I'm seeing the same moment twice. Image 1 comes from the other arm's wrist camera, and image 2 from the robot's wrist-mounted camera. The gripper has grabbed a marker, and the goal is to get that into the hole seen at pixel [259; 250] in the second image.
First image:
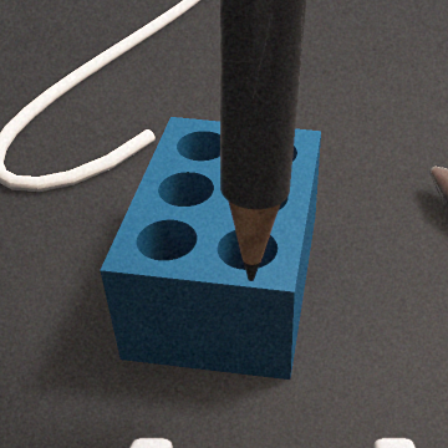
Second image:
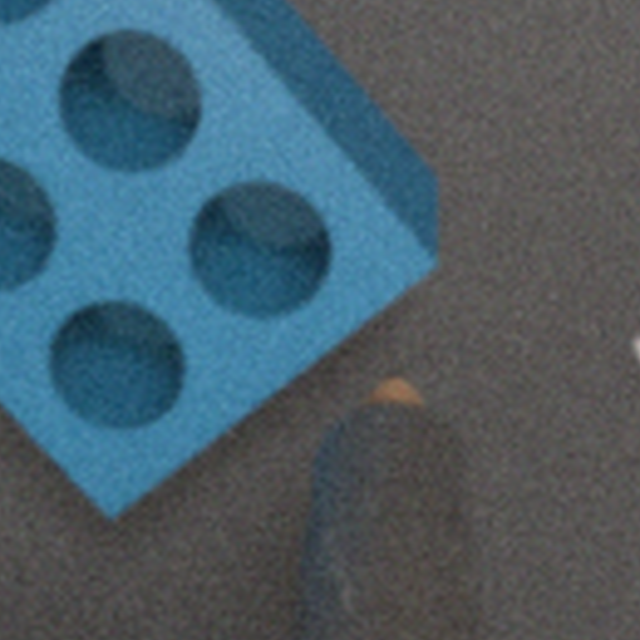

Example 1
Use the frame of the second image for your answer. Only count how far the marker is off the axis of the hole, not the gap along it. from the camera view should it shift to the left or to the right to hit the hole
to the left
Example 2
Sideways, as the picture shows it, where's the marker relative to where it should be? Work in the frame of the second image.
Too far right
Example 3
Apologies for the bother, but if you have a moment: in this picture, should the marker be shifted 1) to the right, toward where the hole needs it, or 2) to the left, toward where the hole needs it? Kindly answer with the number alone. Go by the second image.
2
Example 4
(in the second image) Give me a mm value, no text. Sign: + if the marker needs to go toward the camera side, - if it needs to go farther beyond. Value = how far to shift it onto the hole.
10
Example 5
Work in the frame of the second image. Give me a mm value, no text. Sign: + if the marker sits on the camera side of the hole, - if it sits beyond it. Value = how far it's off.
-10
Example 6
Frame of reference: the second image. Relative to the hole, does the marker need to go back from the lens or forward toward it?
Forward toward the lens, 10 mm.
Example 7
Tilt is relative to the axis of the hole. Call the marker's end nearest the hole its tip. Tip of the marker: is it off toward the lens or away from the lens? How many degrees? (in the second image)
Away from the lens, 3°
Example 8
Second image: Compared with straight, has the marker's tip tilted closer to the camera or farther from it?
Farther from the camera.
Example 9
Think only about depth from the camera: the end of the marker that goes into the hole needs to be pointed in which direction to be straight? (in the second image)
Toward the camera
